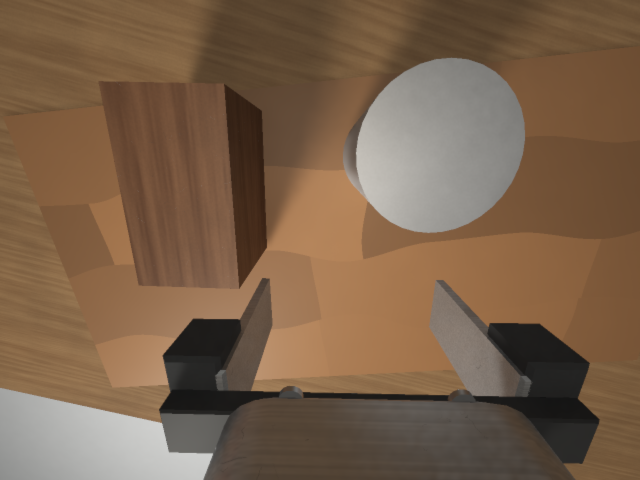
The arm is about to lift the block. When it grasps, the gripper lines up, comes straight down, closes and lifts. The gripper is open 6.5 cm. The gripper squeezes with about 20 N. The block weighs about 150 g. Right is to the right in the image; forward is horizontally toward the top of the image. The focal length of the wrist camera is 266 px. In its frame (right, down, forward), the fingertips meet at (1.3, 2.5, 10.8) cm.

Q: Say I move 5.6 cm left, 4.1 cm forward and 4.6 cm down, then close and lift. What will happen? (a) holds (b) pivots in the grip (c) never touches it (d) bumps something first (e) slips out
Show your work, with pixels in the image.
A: Open fingertips: (180, 186) and (301, 186)
Their height above the table: 3.0 cm
Way in: a finger hits the block at (132, 170).
Answer: d

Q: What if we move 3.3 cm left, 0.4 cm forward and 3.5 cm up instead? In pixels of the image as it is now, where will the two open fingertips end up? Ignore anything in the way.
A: (127, 351) and (359, 355)

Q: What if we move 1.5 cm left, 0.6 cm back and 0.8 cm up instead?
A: (230, 324) and (398, 327)
